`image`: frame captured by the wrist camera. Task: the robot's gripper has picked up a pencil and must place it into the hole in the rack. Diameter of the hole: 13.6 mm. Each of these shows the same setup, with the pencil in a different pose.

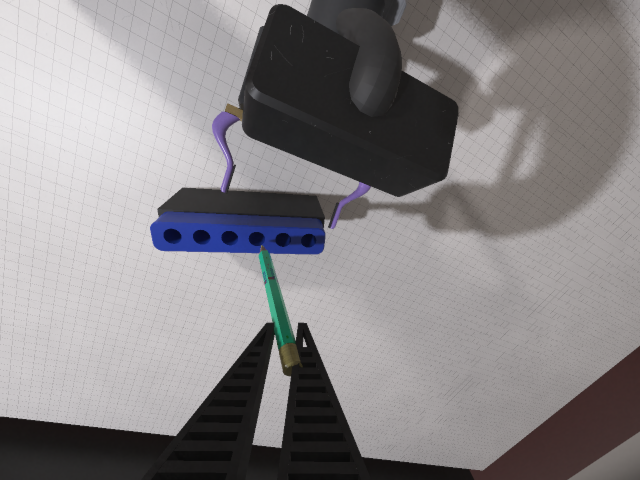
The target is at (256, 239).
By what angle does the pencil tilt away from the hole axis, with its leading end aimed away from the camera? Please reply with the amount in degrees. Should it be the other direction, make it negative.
+2

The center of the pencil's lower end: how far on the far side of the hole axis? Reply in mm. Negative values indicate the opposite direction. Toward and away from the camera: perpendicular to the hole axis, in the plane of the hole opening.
+1.1
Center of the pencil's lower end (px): (262, 245)
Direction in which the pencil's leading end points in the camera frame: [-0.31, -0.43, 0.85]

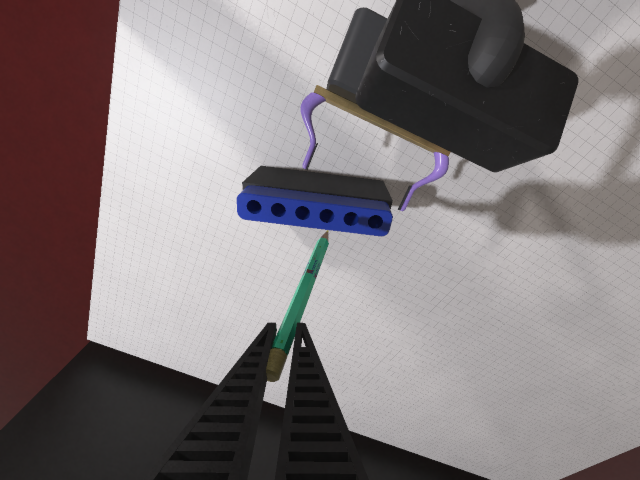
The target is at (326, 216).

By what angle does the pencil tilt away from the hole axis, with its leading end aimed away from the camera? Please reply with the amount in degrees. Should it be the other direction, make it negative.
-7

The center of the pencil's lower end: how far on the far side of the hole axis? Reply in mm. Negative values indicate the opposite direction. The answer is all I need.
-0.3
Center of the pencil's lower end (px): (327, 230)
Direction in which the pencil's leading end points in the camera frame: [0.23, -0.56, 0.80]

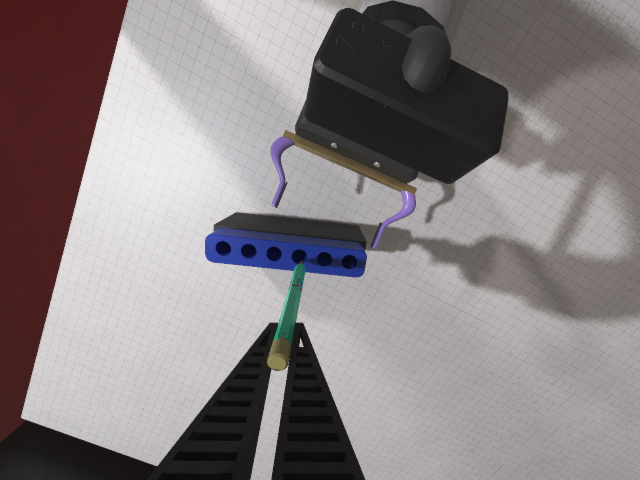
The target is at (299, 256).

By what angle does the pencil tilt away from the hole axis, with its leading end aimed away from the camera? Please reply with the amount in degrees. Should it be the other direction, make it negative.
0

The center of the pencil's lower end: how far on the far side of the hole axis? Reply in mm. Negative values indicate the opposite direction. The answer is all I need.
+2.6
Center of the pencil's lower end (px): (301, 261)
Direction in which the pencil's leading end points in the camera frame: [0.01, -0.28, 0.96]

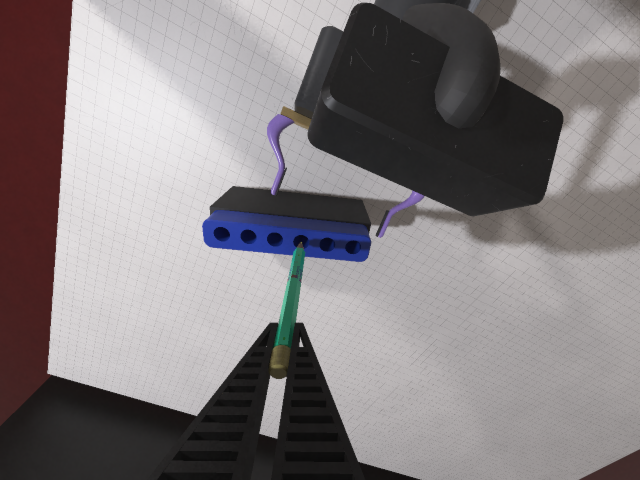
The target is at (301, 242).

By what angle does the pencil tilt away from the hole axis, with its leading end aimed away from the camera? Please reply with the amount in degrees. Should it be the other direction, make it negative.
0

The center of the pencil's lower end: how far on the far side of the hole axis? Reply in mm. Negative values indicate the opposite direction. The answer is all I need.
0.0
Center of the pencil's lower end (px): (301, 242)
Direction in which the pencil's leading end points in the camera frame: [0.01, -0.46, 0.89]

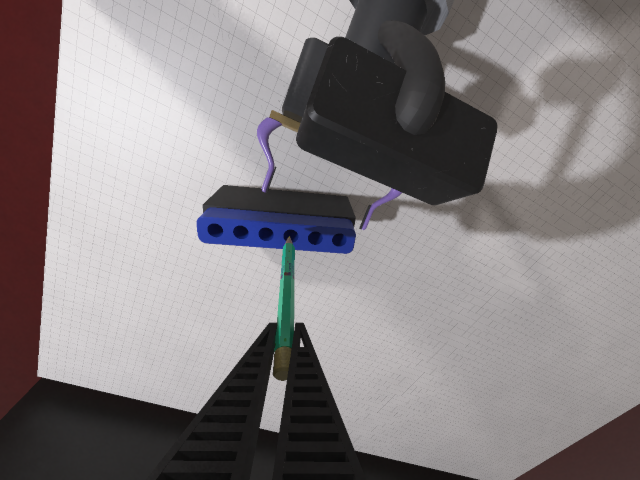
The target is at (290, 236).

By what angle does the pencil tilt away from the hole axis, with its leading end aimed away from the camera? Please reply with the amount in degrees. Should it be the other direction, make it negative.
-2

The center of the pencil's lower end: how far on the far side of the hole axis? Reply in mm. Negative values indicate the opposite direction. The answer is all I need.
-7.9
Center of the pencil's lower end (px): (289, 236)
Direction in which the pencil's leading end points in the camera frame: [-0.09, -0.50, 0.86]

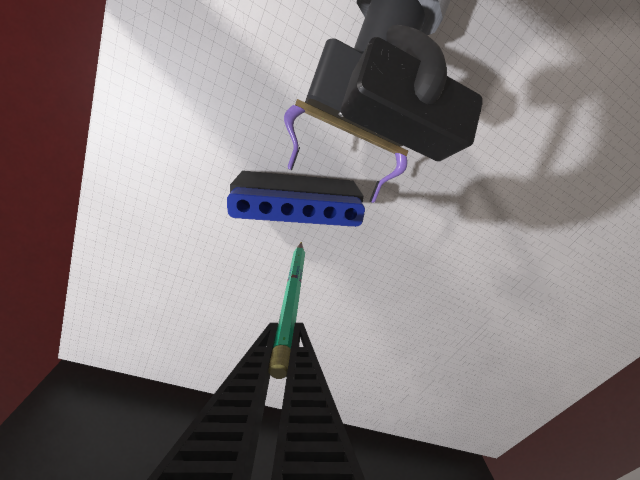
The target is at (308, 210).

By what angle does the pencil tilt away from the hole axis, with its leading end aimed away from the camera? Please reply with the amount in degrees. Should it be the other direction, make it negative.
0

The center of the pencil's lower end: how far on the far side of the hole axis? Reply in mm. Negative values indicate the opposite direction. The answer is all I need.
+4.9
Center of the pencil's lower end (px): (301, 242)
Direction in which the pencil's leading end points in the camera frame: [0.01, -0.46, 0.89]

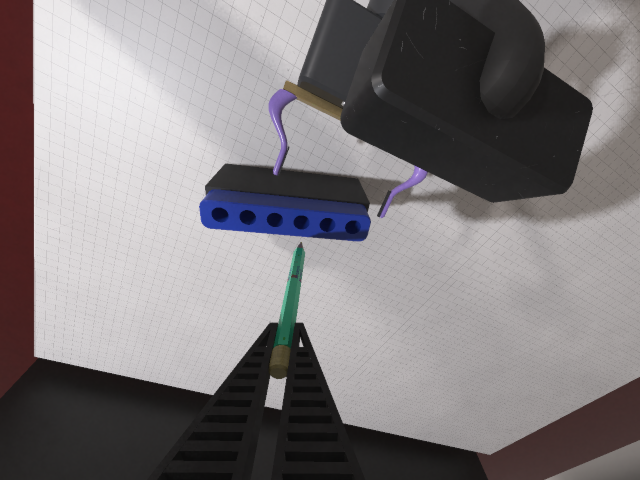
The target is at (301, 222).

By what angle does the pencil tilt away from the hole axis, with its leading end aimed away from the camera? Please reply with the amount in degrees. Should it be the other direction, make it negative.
+5

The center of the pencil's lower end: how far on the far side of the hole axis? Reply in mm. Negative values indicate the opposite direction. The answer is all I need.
+14.4
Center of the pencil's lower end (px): (301, 242)
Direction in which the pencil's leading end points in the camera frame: [0.01, -0.46, 0.89]

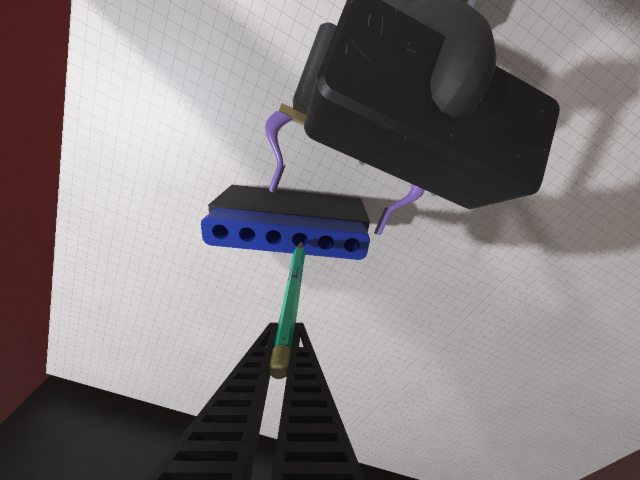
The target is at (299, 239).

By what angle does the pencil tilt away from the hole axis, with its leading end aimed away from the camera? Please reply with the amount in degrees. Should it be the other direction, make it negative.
0

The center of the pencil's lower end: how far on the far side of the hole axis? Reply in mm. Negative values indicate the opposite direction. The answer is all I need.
+1.5
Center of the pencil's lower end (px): (301, 242)
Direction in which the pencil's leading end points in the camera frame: [0.01, -0.46, 0.89]
